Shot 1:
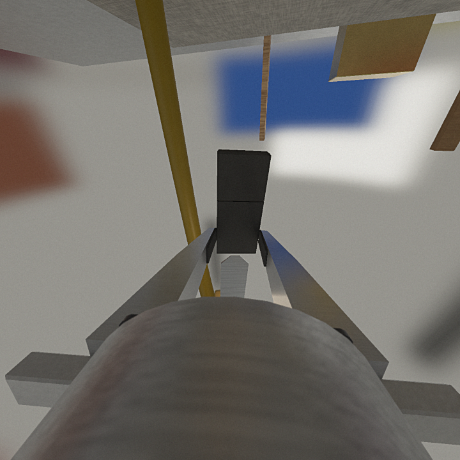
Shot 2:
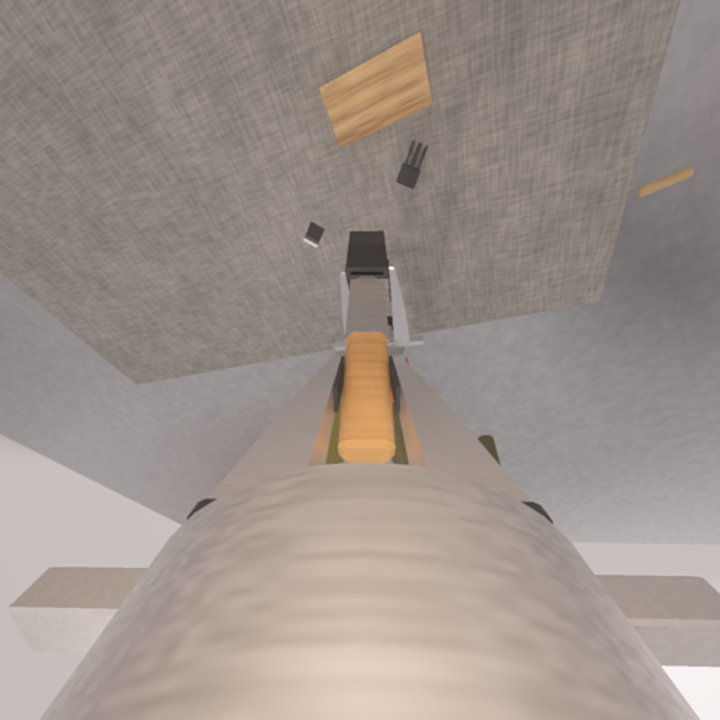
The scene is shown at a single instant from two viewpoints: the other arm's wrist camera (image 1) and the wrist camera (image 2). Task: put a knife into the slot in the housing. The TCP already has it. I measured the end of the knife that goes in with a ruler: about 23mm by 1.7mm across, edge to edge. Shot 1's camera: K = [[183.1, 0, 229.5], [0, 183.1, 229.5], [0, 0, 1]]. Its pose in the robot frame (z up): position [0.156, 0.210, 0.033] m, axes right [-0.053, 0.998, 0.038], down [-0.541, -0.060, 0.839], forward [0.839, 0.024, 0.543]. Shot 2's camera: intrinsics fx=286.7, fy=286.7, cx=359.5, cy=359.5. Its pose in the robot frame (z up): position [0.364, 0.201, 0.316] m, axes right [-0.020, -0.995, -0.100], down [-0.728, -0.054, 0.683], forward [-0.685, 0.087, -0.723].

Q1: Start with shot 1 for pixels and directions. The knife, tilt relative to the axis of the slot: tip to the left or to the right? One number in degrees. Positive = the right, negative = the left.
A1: -0.1
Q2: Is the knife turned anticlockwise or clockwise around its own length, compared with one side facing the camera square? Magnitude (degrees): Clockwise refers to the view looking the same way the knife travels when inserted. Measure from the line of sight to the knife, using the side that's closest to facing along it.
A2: 7.4 deg clockwise
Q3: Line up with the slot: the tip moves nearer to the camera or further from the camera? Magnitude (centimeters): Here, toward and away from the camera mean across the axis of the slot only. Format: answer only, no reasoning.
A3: 0.03 cm nearer
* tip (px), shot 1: (235, 255)
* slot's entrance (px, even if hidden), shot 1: (235, 249)
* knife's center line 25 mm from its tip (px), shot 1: (233, 277)
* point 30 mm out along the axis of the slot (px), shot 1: (233, 276)
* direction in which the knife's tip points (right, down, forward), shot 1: [0.04, -0.84, -0.54]
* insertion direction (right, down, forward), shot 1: [0.05, -0.84, -0.54]
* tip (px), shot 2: (366, 277)
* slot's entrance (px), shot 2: (366, 273)
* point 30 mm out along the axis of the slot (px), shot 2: (367, 295)
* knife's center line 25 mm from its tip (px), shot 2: (366, 295)
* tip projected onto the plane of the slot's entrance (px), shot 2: (366, 272)
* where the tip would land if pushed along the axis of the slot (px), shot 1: (235, 249)
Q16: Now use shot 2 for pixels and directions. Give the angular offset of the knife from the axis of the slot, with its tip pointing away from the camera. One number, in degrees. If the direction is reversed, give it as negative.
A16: 0.0
